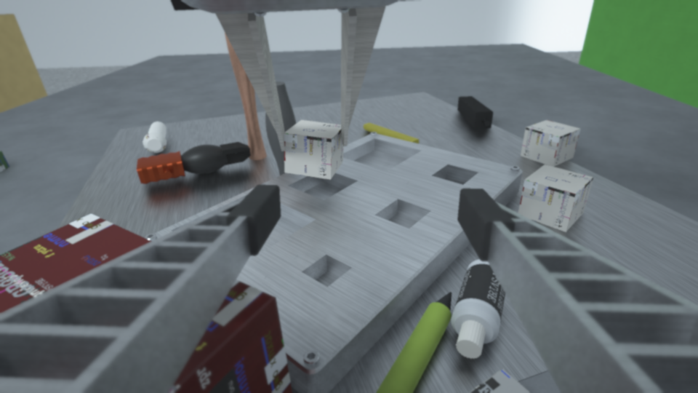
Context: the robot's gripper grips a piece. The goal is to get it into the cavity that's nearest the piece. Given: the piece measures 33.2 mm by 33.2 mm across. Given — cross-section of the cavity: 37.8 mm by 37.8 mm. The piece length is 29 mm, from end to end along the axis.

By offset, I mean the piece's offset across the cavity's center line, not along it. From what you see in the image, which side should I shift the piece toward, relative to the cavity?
The right

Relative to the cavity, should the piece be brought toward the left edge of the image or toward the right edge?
It should be brought toward the right edge.

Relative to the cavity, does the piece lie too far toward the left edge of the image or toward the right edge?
It lies too far toward the left edge.

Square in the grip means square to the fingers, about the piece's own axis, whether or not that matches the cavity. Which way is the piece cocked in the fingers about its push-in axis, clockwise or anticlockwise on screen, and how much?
clockwise, 20°

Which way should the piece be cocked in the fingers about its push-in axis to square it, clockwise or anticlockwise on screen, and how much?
anticlockwise, 20°

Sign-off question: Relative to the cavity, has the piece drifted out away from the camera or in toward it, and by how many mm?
In toward the camera, 6.1 mm

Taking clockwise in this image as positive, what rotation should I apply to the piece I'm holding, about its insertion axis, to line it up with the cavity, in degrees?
+27°

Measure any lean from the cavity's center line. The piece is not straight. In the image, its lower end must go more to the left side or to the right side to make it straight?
right

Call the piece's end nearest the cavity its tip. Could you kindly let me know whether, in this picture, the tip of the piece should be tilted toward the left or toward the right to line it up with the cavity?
The tip should be tilted toward the right.
